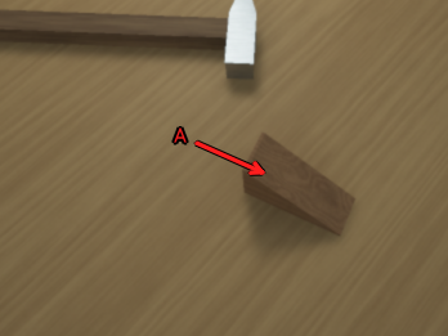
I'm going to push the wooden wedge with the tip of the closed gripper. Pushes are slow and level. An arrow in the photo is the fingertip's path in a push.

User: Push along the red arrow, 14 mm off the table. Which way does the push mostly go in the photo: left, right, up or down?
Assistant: right

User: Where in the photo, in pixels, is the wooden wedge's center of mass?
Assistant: [287, 183]

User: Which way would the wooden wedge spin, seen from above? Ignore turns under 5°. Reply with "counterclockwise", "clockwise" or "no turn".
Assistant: no turn
